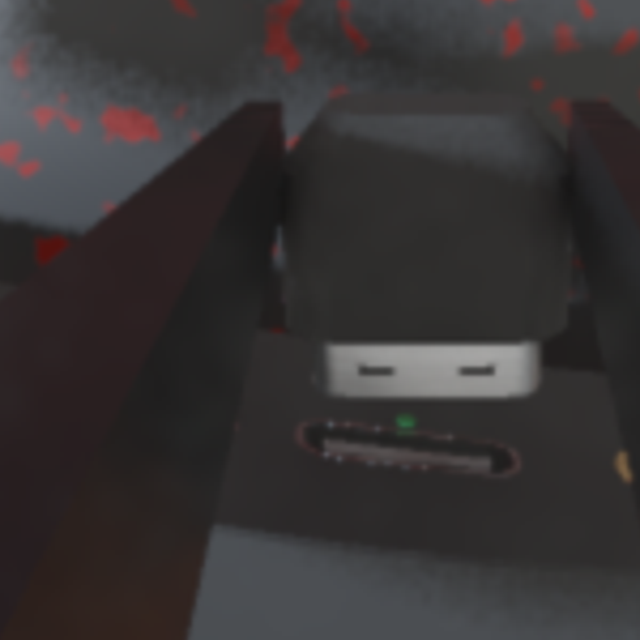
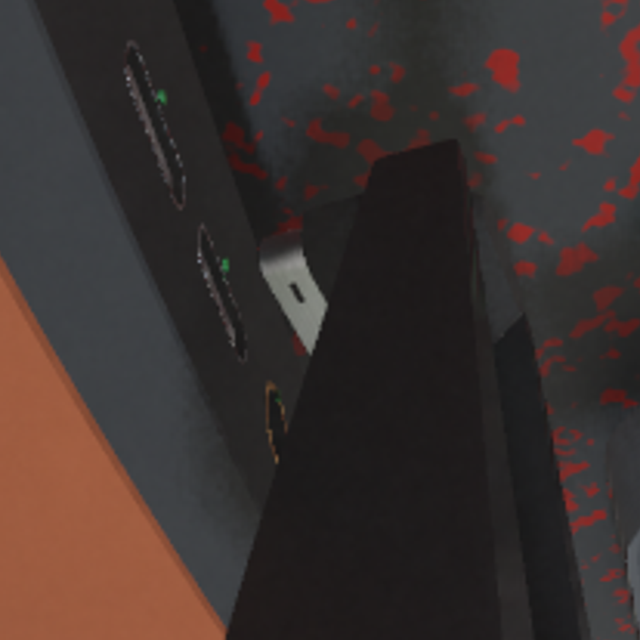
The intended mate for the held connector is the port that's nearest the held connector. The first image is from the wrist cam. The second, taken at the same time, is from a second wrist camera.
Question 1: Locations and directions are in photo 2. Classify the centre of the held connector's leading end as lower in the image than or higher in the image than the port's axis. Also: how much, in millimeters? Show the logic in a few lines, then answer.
Leading end at (292, 305), port at (222, 296)
Gap along the axis ≈ 10.3 mm
Pushed straight in, it lands at (221, 317)
Its miss has a component of 20.4 px toward the bottom of the picture
Scale that way ≈ 7.07 px/mm
Offset = 20.4 / 7.07 = 2.9 mm
So: 2.9 mm lower
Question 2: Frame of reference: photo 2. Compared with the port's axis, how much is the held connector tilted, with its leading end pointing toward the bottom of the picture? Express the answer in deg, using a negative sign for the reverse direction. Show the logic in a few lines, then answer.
Leading end at (292, 305)
30 mm back along its center line: (500, 257)
If it were straight, that would be at (505, 270)
The difference has a component of 13.6 px toward the top of the picture
At about 7.41 px/mm, that's 13.6 / 7.41 = 1.8 mm
Its rear end leans asin(1.8 / 30) = 3° that way, so its leading end points toward the bottom of the picture
So: 3
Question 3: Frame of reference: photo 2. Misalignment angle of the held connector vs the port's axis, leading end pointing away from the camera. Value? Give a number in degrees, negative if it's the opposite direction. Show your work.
If it were straight, the held connector would be seen about 80° from end-on
It's seen about 70° from end-on
Its rear end leans 80 - 70 = 10° nearer to the camera, so its leading end points further from the camera
So: 10
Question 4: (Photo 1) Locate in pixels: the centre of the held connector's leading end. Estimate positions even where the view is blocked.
(426, 381)
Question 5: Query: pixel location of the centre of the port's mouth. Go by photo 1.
(409, 448)
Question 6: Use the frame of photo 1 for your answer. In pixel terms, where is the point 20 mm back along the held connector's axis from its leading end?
(426, 205)
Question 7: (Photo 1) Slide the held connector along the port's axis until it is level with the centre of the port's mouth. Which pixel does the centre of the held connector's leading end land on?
(410, 466)
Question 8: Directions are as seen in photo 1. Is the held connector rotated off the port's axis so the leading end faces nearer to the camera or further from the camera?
further
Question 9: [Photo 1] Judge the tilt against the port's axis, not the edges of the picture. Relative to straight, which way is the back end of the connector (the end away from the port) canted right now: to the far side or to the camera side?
Camera side
